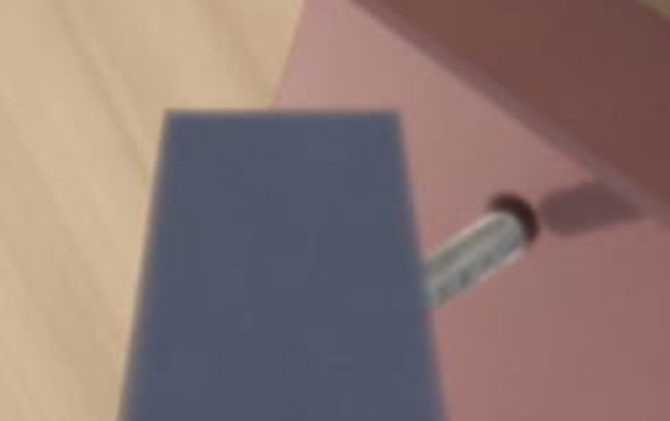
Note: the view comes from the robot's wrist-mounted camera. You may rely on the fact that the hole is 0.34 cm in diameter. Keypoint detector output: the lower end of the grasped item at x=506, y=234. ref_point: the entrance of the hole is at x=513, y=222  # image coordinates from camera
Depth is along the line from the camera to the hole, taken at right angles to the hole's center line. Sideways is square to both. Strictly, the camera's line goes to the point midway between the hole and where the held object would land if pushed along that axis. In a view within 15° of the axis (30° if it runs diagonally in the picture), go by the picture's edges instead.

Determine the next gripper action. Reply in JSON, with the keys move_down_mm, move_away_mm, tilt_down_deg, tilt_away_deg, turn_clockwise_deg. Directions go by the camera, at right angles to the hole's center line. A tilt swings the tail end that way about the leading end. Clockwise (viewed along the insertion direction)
{"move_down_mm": -0.4, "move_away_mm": 0.4, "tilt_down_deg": 0, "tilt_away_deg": 0, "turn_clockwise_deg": 0}

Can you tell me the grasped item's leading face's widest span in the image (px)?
50 px

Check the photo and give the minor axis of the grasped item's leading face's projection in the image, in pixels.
36 px

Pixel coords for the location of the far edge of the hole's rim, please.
x=495, y=233

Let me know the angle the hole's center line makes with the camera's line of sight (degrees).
42 deg

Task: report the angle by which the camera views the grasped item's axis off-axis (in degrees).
43 deg

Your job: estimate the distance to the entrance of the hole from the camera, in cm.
10.4 cm

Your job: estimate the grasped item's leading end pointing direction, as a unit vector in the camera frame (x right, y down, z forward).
[0.66, -0.30, 0.69]

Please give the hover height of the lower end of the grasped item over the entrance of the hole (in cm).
0.15 cm

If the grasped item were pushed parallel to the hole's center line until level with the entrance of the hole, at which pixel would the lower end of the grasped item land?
x=520, y=225

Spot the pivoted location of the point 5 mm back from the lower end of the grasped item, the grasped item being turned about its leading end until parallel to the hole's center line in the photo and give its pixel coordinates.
x=457, y=265
